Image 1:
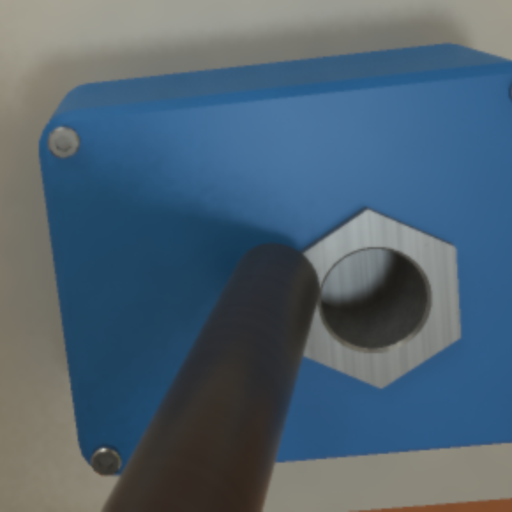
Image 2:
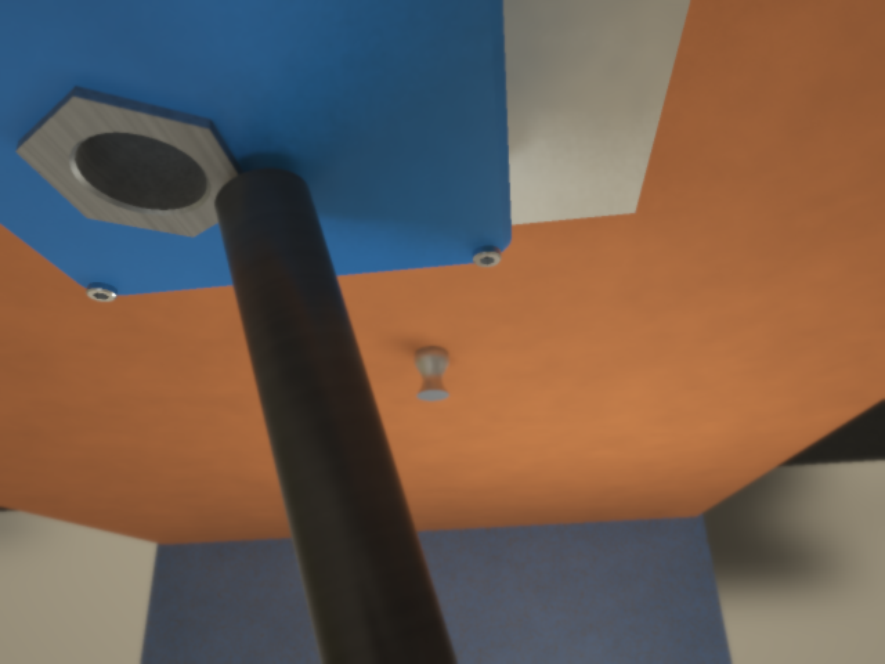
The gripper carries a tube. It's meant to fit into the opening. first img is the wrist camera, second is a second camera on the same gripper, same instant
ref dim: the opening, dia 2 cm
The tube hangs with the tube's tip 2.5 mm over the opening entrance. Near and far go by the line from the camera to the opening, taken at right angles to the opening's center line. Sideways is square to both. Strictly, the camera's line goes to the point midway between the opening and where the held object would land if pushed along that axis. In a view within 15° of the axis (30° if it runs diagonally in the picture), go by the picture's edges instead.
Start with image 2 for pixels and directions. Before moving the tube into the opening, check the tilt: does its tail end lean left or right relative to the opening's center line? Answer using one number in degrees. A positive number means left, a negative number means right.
-15.3
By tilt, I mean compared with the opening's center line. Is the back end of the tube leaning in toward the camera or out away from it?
toward
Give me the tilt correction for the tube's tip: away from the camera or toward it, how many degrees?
Toward the camera, 7.1°
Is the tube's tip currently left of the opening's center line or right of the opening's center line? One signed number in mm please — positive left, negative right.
-19.2
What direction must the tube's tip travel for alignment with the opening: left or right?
left
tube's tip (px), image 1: [275, 284]
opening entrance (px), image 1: [374, 300]
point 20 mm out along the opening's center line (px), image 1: [406, 350]
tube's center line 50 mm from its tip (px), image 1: [217, 429]
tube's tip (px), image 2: [263, 201]
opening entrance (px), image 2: [142, 177]
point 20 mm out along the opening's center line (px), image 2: [121, 283]
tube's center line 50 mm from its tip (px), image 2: [340, 481]
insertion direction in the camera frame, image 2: [-0.04, -0.91, 0.42]
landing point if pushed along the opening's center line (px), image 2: [264, 189]
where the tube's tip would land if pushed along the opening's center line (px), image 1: [274, 279]
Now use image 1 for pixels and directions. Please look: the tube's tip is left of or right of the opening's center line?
left
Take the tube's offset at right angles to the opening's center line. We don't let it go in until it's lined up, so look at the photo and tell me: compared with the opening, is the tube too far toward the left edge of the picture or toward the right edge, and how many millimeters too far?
Toward the left edge, 15.0 mm
